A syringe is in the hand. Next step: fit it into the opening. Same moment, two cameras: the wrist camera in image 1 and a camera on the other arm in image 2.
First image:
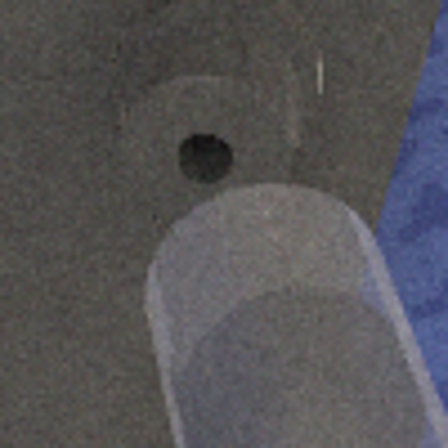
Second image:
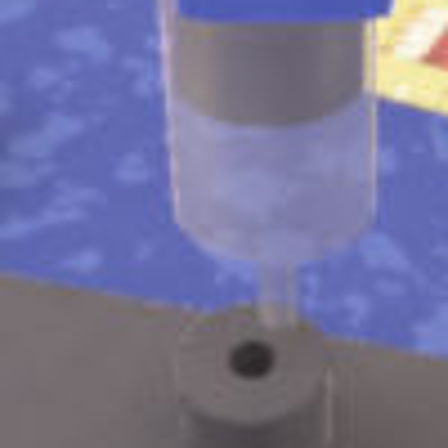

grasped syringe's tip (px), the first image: [238, 203]
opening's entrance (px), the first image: [205, 158]
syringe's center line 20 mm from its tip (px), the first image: [274, 320]
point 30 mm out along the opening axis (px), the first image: [179, 338]
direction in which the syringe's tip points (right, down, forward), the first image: [-0.27, -0.54, 0.80]
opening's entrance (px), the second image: [252, 359]
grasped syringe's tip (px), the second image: [279, 318]
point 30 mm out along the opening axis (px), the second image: [235, 162]
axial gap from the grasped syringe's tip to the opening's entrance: 3 mm
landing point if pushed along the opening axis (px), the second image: [280, 336]
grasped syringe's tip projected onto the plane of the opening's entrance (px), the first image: [240, 186]
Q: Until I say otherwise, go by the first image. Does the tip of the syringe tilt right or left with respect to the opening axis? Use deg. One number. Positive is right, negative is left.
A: -12
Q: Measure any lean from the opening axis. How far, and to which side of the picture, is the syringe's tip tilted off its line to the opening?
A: 12° to the left
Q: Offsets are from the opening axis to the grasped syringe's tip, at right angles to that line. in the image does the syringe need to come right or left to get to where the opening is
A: left
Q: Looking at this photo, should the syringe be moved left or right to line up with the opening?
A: It should be moved left.
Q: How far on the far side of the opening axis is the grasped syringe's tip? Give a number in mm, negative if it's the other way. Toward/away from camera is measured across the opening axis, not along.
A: 2
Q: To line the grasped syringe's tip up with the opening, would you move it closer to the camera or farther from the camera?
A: closer
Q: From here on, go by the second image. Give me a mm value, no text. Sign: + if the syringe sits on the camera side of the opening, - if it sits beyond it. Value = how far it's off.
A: -3
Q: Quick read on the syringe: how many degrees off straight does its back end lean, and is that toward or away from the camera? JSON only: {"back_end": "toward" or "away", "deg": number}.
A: {"back_end": "away", "deg": 12}
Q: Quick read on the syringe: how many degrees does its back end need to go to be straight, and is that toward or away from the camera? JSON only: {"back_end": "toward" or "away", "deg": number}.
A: {"back_end": "toward", "deg": 12}
